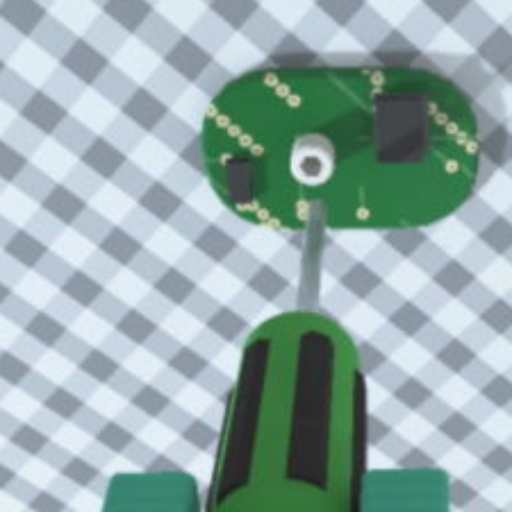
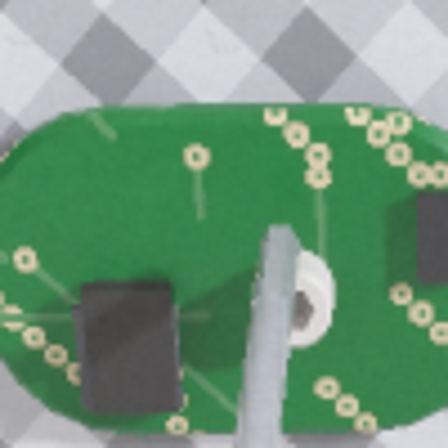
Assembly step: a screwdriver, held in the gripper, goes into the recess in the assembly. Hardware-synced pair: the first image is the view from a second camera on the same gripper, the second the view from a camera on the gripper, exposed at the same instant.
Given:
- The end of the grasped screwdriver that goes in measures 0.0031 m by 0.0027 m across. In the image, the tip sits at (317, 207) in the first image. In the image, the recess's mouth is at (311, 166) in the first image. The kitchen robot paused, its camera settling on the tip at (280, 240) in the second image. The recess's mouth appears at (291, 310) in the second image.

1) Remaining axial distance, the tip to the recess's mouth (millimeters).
1.5 mm
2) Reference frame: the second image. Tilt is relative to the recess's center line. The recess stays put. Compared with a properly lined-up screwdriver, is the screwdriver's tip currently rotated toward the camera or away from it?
The tip is rotated 10° toward the camera.
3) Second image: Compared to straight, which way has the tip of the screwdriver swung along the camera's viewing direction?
Toward the camera
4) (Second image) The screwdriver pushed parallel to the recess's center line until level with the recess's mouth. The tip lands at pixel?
(281, 233)
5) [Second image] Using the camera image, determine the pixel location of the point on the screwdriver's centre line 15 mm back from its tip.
(267, 347)
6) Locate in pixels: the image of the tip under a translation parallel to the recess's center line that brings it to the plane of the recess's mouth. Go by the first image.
(317, 202)
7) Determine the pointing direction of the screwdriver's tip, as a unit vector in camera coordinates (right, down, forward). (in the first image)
[-0.05, -0.50, 0.86]
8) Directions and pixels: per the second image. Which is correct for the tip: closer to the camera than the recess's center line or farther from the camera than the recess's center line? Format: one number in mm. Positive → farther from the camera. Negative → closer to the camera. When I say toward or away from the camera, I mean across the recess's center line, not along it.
-6.0
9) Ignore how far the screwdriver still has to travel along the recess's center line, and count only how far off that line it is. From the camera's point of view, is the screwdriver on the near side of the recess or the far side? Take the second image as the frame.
The near side.
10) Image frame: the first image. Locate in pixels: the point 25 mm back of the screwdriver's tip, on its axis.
(311, 264)
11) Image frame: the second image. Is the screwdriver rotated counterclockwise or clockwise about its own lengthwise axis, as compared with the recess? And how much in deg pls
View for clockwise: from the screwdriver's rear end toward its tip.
Can't tell exactly from this view: somewhere between 21 deg clockwise and 8 deg counterclockwise. A closer look or another angle would help.
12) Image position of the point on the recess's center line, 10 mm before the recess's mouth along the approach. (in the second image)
(287, 361)
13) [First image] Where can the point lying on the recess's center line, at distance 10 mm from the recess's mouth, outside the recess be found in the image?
(307, 196)
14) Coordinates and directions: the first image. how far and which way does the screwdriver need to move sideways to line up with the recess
1.6 mm left
